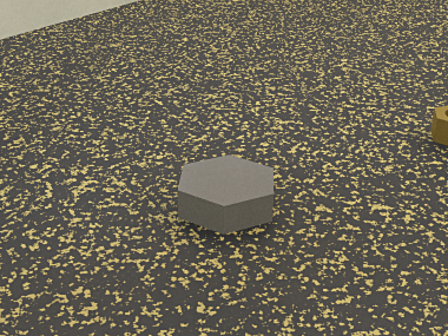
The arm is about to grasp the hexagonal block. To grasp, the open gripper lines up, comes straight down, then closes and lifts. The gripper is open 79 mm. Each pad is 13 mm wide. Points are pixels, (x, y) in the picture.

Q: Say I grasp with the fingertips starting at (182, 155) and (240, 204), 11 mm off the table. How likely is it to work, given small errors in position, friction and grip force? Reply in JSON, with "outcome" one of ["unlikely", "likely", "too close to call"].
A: {"outcome": "unlikely"}
